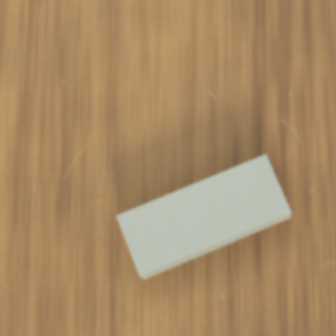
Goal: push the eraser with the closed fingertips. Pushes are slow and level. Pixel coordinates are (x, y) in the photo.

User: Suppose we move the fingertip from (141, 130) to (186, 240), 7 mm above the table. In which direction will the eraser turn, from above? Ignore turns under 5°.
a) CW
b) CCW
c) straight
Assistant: b
